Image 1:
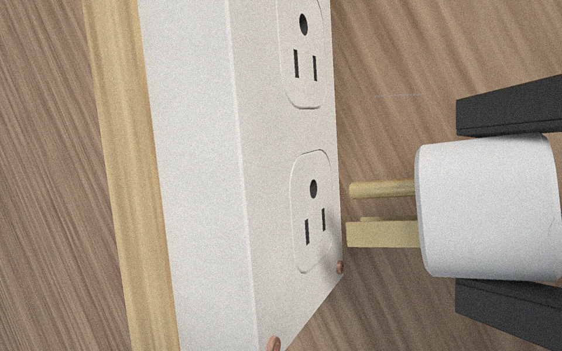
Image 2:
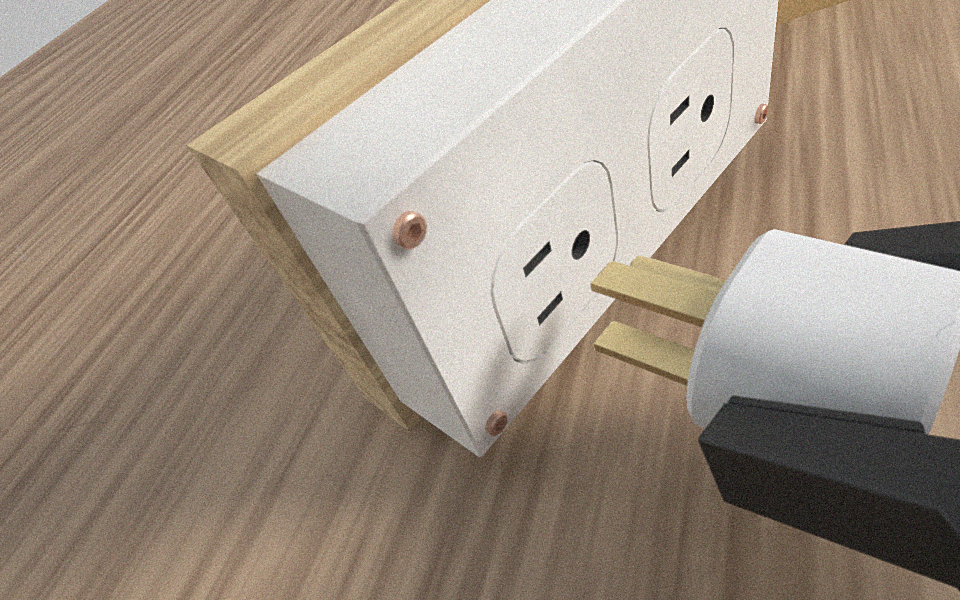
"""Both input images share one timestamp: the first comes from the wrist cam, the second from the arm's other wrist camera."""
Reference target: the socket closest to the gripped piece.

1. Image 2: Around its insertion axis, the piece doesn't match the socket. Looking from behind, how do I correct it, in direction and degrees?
Counter-clockwise by 9°

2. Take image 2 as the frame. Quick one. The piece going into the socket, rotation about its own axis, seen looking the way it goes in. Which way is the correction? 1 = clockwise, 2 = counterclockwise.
2
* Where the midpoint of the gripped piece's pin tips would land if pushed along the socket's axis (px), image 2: (560, 264)
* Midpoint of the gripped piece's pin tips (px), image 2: (616, 287)

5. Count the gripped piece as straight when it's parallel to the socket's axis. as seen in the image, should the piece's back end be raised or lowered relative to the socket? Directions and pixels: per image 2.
it should be lowered.

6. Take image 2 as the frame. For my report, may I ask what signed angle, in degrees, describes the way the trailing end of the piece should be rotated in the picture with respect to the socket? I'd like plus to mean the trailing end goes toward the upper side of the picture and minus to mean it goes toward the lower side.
-5°
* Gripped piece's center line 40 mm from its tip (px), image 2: (893, 376)
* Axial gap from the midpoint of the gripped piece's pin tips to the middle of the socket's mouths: 12 mm
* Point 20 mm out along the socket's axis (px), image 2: (662, 308)
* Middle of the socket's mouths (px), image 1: (314, 208)
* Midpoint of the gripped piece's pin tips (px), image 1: (352, 212)
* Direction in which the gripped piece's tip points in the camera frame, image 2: [-0.79, -0.30, 0.54]

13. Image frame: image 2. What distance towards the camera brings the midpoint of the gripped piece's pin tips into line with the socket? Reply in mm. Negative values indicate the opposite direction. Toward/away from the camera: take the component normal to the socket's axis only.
-1

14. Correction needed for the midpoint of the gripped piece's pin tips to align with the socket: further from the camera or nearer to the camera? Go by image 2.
Further
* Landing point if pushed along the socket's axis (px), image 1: (313, 210)

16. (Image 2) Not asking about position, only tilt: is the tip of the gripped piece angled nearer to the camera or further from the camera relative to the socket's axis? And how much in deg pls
Nearer, 3 degrees
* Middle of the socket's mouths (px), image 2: (561, 265)
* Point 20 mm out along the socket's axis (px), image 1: (383, 212)
